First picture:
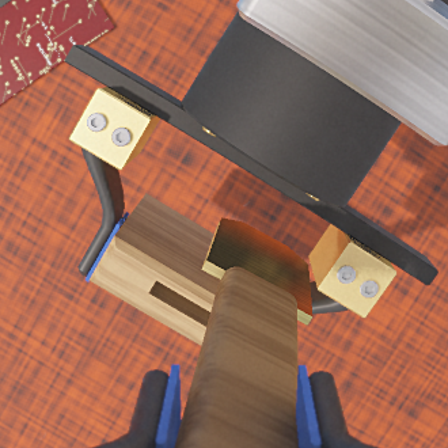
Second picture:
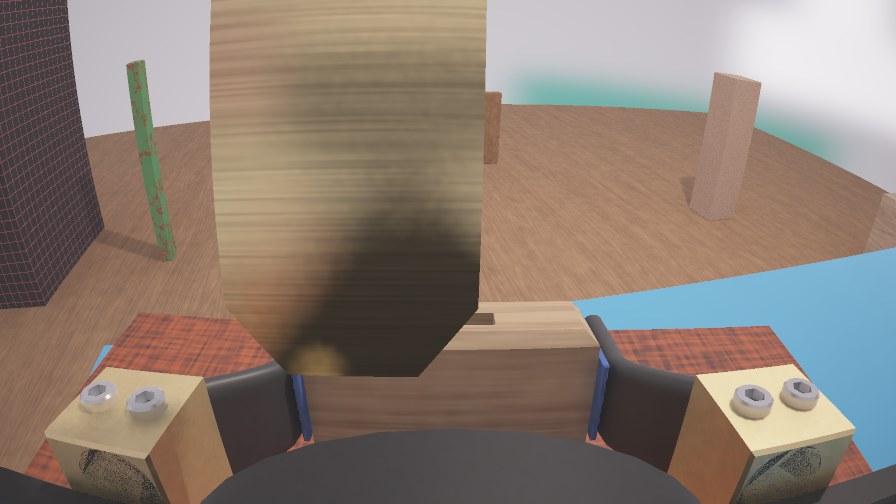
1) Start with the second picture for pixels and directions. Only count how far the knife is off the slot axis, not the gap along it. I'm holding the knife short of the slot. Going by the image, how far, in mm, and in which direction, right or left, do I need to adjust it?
8.3 mm, right
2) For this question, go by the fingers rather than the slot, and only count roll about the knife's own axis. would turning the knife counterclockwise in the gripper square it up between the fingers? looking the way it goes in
yes
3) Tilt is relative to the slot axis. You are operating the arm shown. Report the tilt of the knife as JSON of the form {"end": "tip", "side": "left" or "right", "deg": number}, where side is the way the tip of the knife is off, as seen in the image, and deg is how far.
{"end": "tip", "side": "left", "deg": 2}
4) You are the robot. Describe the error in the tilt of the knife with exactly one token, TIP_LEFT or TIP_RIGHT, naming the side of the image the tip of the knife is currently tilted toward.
TIP_LEFT
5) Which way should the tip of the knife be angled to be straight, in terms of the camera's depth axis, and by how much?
Away from the camera, 2°
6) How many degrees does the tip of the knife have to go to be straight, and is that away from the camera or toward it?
2°, away from the camera
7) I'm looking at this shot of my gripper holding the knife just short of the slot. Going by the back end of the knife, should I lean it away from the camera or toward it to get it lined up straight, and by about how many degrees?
Toward the camera, 2°
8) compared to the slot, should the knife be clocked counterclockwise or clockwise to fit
clockwise
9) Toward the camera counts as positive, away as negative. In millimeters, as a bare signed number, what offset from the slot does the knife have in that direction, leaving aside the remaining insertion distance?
32.3
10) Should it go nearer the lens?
No
